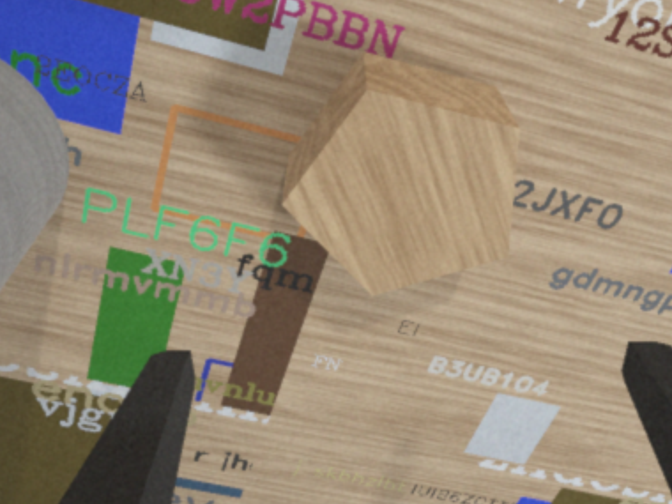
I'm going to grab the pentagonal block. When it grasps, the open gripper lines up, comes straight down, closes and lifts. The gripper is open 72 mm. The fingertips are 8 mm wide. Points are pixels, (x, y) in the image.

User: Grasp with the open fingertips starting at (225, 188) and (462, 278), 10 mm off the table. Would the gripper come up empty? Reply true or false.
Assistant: true
